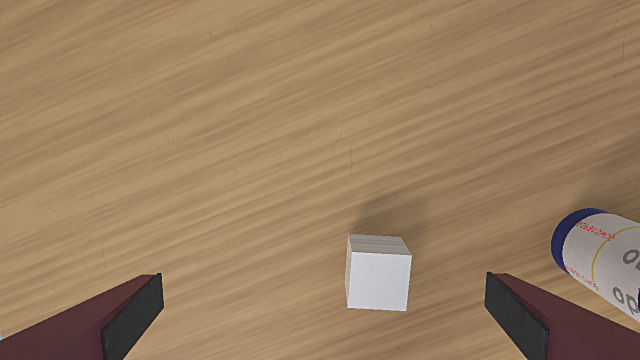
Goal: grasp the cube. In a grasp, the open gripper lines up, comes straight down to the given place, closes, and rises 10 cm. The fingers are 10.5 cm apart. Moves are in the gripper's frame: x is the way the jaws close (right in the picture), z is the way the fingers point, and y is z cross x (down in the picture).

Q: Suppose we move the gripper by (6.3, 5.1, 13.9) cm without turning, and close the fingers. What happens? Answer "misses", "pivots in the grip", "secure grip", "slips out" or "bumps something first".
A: secure grip

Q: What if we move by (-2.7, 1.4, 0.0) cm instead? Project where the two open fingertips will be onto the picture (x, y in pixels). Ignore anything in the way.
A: (86, 330) and (401, 329)

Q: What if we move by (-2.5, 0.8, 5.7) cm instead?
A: (157, 253) and (382, 252)
